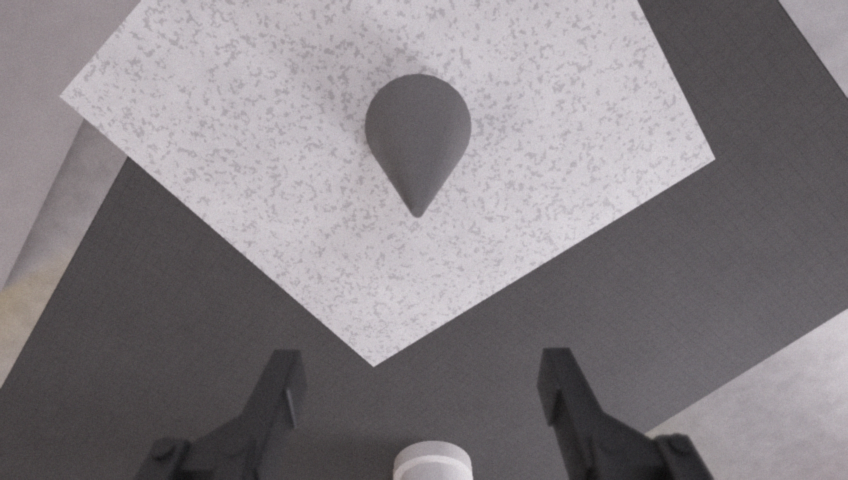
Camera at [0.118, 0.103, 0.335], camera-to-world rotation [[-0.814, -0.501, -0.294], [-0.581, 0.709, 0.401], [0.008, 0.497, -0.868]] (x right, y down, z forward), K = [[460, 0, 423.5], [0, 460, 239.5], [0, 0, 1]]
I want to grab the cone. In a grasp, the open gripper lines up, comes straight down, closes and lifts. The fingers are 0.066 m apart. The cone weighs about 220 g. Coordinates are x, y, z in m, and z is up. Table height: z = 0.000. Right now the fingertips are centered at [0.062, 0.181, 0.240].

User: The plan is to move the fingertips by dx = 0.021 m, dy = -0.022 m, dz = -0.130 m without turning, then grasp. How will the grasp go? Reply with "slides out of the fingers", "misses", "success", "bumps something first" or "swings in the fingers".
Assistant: misses

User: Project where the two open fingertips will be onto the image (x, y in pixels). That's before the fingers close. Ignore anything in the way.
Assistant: [344, 129] and [478, 128]

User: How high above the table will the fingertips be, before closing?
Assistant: 0.110 m

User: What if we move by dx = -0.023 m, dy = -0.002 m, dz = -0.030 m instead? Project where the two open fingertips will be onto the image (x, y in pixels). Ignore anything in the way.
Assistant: [384, 329] and [572, 327]

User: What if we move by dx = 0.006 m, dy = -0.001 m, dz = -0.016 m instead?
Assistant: [298, 320] and [514, 318]
